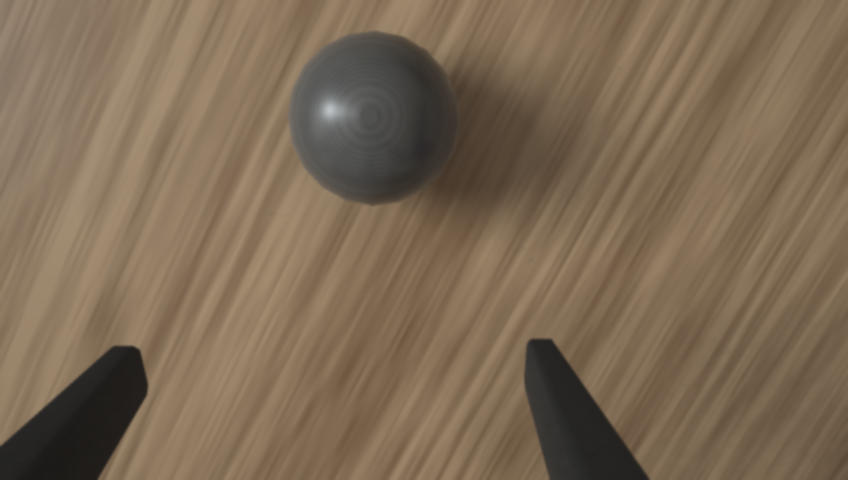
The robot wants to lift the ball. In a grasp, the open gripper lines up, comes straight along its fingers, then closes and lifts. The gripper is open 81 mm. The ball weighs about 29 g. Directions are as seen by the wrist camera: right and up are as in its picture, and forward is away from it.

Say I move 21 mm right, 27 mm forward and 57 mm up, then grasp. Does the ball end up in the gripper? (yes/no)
yes
